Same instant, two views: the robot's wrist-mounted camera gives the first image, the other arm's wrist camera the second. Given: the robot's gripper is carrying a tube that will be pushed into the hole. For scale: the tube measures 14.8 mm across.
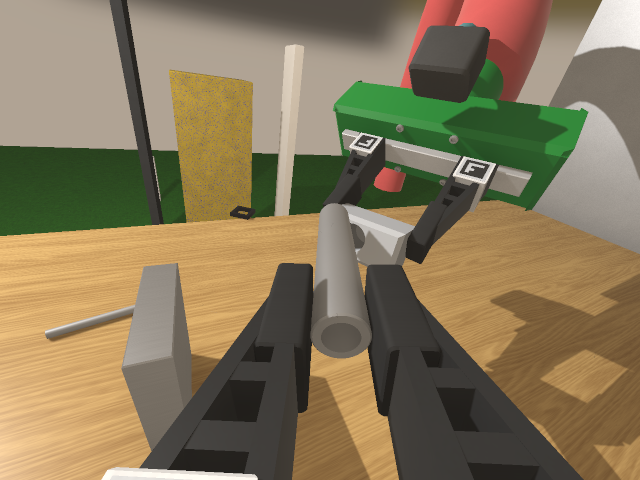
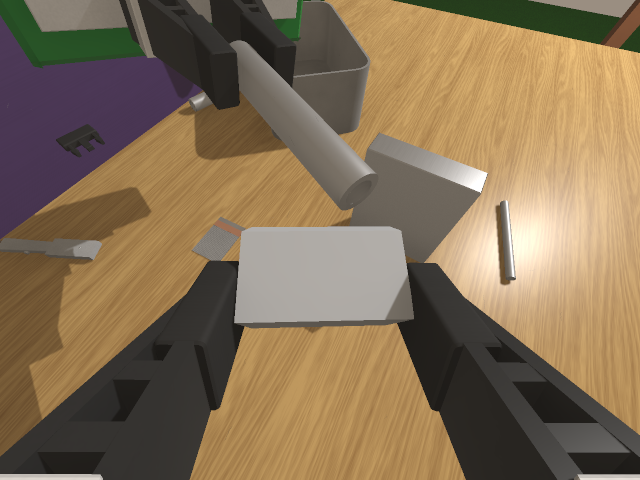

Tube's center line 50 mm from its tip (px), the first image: (337, 270)
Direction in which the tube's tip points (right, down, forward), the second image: [0.56, 0.74, -0.37]
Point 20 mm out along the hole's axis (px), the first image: (333, 245)
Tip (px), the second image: (358, 192)
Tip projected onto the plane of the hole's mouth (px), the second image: (361, 224)

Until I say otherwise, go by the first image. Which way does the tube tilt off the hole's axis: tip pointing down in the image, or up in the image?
Up

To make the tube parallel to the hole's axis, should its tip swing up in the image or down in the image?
Down

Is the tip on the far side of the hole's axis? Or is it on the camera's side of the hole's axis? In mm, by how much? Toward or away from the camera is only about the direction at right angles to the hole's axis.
Far side, 0.2 mm
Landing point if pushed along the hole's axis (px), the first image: (343, 214)
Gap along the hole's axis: 10.5 mm

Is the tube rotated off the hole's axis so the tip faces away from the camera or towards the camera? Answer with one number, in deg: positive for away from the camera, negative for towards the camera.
+24
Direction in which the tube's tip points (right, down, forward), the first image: [0.05, -0.44, 0.90]
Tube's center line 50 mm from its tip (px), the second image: (274, 100)
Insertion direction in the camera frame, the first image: [0.55, -0.19, 0.82]
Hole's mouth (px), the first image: (351, 237)
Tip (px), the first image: (333, 217)
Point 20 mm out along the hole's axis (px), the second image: (327, 184)
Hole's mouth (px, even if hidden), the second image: (330, 238)
